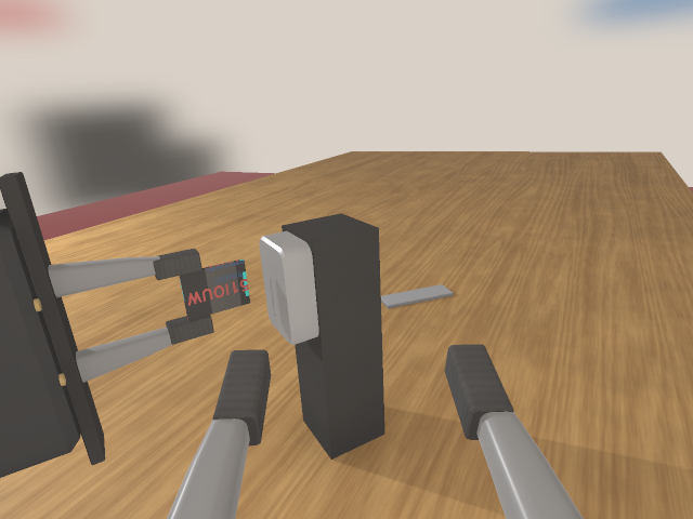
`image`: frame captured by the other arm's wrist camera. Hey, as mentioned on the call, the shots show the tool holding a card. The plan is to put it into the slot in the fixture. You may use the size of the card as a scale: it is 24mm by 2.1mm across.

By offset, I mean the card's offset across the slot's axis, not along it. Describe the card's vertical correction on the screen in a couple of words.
Move it down
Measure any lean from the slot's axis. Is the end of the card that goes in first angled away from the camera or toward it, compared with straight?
away
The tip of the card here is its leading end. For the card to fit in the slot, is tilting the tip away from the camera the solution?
No
